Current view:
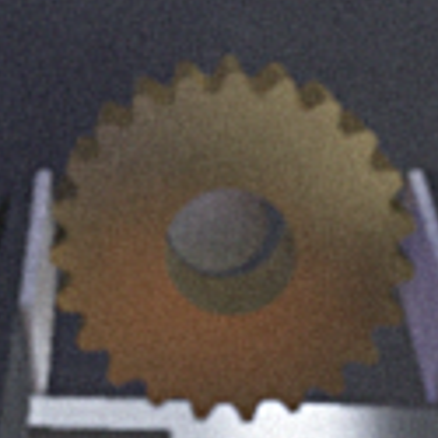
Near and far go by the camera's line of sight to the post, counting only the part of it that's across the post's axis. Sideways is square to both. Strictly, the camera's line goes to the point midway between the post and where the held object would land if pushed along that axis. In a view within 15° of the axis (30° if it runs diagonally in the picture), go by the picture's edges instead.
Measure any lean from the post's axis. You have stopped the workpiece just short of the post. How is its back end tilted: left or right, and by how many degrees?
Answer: Left, 5°
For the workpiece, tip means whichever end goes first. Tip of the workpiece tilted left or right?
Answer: Right
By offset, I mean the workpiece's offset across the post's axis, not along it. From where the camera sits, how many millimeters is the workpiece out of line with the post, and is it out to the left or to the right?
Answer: 0.8 mm, to the right
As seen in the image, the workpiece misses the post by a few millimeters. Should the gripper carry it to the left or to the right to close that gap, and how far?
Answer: To the left, 0.8 mm
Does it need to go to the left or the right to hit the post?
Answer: left
